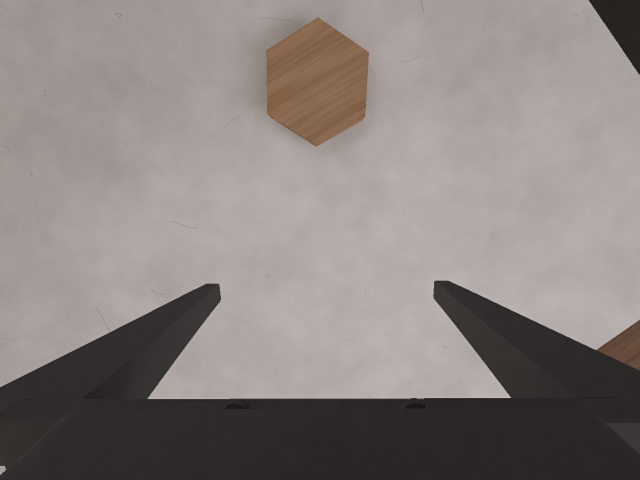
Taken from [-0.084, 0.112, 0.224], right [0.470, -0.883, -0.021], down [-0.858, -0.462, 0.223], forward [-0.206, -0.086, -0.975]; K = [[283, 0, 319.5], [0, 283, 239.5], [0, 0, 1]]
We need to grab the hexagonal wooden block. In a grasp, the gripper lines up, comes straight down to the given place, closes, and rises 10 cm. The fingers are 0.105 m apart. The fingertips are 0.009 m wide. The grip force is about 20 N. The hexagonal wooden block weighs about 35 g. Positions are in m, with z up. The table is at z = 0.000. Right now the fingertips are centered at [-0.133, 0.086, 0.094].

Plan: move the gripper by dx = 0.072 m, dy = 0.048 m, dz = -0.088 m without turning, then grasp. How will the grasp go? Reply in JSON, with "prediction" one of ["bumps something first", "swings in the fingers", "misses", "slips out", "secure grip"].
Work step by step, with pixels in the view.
Open fingertips: [242, 133] and [386, 129]
Their height above the table: 0.006 m
Way in: clear.
The fingers overlap it by 0.009 m from their tips.
They meet a corner or a slope.
That's too steep for friction to hold.
Answer: {"prediction": "slips out"}
